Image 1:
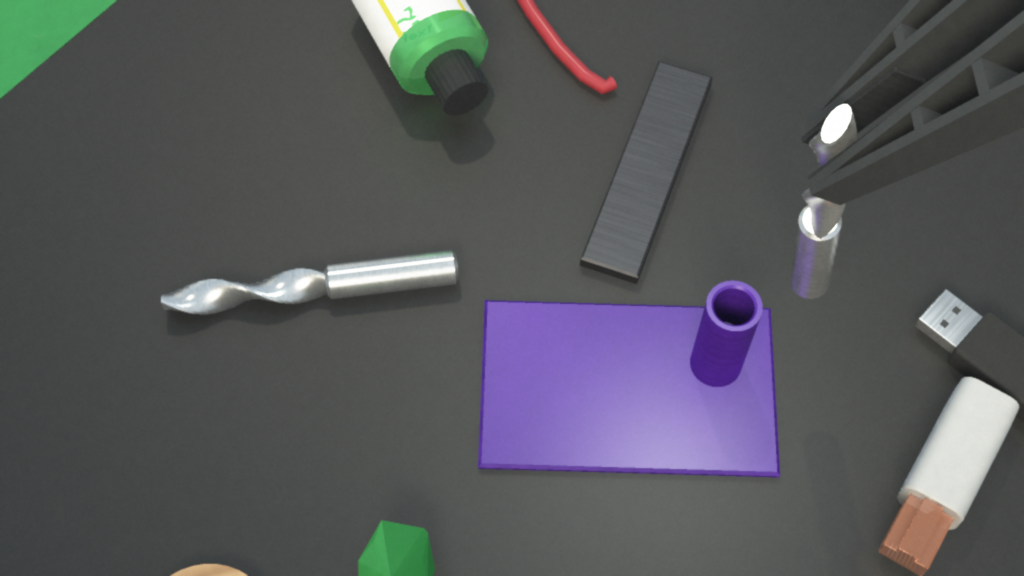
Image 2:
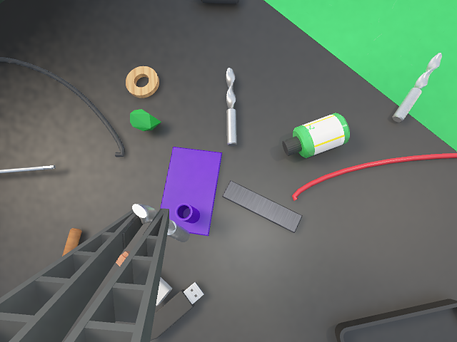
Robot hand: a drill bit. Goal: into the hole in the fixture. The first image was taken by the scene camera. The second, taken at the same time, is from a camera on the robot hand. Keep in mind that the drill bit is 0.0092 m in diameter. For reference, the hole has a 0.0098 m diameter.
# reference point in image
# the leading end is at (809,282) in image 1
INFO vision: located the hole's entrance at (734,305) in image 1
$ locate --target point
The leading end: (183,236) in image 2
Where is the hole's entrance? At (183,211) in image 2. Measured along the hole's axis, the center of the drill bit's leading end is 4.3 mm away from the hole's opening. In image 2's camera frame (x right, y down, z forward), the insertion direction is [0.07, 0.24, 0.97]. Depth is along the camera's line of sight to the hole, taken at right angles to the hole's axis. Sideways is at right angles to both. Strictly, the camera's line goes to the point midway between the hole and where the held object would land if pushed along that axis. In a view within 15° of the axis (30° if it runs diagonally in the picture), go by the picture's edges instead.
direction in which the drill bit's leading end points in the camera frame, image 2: [0.12, 0.37, 0.92]
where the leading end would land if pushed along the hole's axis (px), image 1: (806,290)
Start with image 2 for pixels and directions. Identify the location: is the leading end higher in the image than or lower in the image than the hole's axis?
lower
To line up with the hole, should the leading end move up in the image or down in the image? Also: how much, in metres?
up, 0.0178 m
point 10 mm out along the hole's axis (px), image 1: (740,286)
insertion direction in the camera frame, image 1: [-0.01, 0.45, 0.89]
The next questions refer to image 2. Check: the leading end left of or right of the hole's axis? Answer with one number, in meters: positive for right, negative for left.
0.0019
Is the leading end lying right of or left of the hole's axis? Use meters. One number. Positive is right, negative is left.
0.0019
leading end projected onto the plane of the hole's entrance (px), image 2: (185,236)
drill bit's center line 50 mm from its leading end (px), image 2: (159,222)
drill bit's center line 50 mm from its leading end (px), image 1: (825,187)
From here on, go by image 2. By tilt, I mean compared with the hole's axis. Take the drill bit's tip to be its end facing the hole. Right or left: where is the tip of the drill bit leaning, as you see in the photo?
right
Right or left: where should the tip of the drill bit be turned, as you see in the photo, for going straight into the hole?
left
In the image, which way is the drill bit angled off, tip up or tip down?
Tip down
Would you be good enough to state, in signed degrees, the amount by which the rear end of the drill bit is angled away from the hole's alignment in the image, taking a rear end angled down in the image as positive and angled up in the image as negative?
-8°
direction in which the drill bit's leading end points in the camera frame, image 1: [0.12, 0.39, 0.91]
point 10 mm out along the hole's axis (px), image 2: (180,210)
